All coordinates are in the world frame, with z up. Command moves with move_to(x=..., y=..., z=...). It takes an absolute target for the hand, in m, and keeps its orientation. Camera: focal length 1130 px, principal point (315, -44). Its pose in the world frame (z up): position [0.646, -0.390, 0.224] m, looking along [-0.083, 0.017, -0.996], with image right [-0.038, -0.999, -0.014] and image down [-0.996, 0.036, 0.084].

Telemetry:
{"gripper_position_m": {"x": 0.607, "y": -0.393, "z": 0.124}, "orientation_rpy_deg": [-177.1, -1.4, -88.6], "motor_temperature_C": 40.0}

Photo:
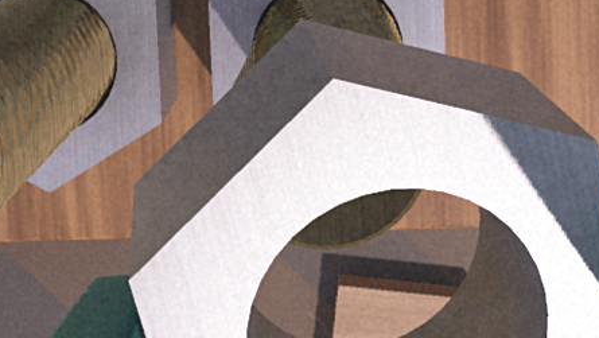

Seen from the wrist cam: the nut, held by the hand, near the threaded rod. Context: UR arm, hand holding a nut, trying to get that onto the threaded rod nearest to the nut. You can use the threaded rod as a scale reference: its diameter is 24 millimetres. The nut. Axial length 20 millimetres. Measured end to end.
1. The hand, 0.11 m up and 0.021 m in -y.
move_to(x=0.607, y=-0.414, z=0.234)
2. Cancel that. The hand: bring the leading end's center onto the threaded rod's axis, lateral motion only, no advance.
move_to(x=0.612, y=-0.390, z=0.124)
